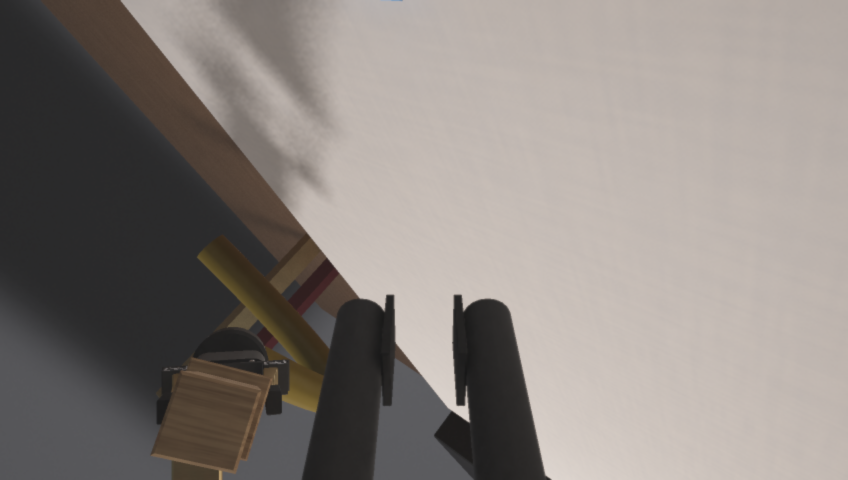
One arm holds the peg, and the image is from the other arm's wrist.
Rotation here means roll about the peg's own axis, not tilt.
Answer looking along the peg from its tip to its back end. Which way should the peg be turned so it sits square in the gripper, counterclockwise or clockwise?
Counterclockwise
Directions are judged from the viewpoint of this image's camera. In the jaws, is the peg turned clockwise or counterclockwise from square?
Clockwise
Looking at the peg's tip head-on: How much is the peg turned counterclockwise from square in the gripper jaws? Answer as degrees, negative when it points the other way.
-18
